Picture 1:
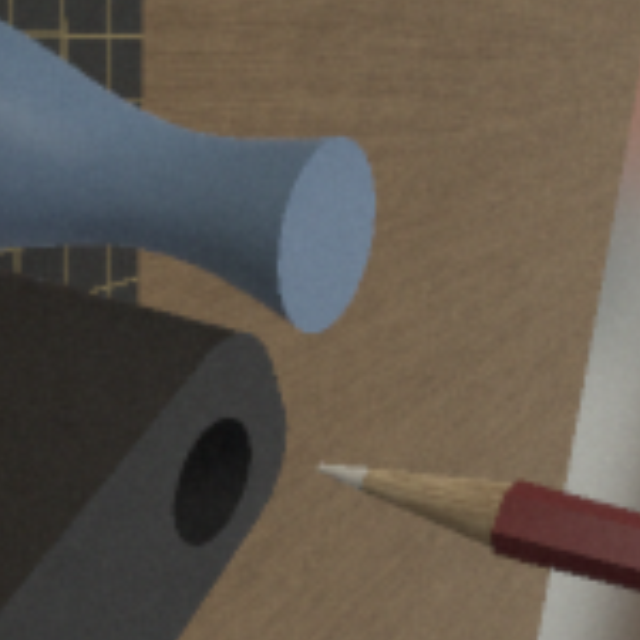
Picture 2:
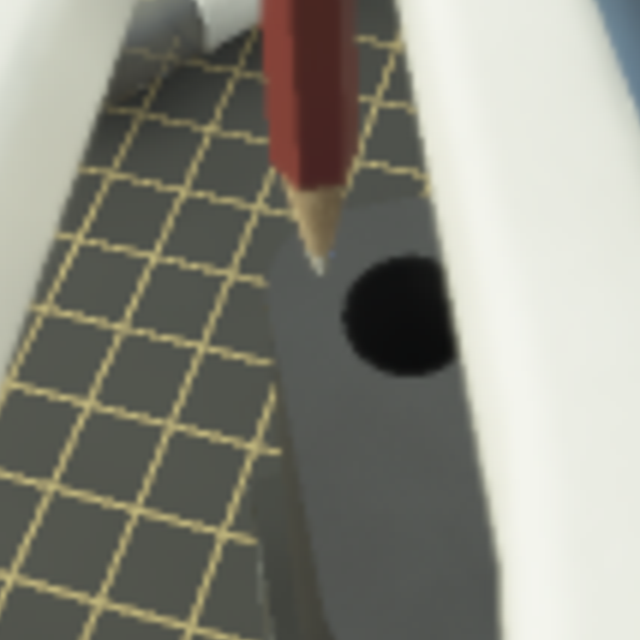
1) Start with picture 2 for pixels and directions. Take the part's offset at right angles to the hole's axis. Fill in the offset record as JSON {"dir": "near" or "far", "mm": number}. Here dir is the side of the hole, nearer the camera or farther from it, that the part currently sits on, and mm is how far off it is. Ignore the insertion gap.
{"dir": "near", "mm": 4}
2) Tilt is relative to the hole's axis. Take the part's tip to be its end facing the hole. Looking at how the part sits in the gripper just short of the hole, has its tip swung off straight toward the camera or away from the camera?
Its tip has swung 2° away from the camera.
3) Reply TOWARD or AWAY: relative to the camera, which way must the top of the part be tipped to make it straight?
AWAY
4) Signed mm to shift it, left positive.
-10 mm
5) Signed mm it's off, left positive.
10 mm
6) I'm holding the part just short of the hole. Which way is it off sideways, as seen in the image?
Left.
